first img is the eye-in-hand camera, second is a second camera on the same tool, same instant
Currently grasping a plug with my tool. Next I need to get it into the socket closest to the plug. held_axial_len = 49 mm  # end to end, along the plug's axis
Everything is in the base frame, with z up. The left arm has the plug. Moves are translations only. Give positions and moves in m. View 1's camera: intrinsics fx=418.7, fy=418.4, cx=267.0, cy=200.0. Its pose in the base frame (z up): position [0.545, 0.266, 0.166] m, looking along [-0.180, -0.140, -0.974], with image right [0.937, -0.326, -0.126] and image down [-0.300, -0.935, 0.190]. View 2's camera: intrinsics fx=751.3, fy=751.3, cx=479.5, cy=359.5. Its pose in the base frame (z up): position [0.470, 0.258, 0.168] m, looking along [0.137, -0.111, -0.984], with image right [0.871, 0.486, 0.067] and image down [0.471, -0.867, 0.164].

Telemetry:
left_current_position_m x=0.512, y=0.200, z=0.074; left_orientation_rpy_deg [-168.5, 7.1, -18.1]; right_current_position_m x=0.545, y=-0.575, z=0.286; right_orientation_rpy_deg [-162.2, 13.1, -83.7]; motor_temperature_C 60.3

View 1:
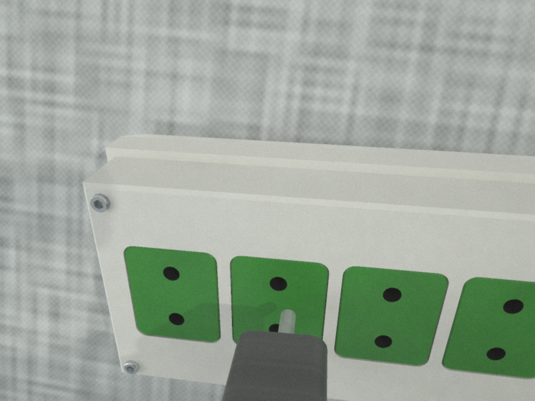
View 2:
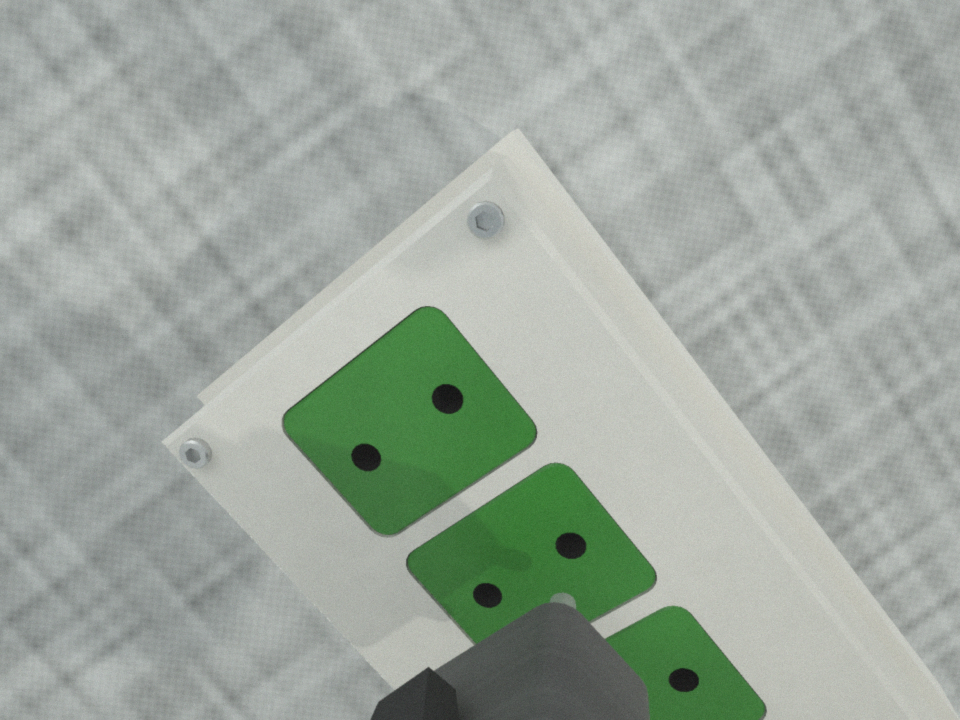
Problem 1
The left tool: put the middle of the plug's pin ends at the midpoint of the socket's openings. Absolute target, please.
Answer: x=0.510, y=0.207, z=0.067
